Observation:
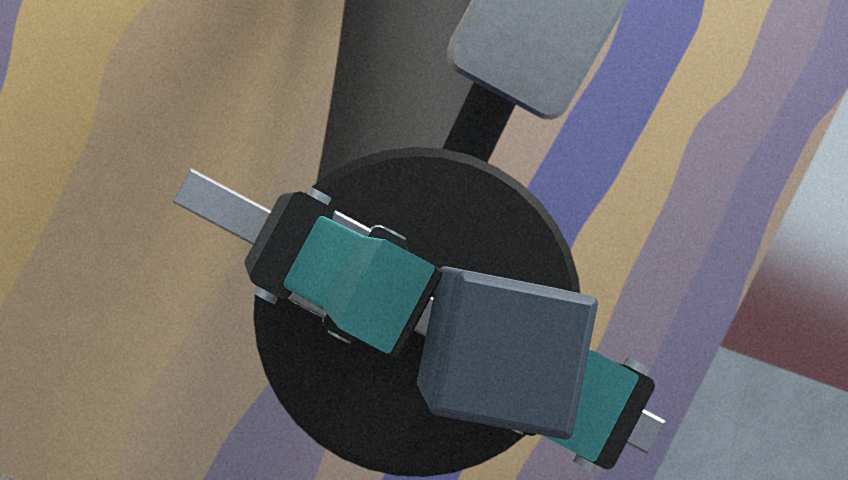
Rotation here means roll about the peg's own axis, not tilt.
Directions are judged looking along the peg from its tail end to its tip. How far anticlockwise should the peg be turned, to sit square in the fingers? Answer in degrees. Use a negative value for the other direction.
17
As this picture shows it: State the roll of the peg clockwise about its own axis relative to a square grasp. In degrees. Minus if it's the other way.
-17
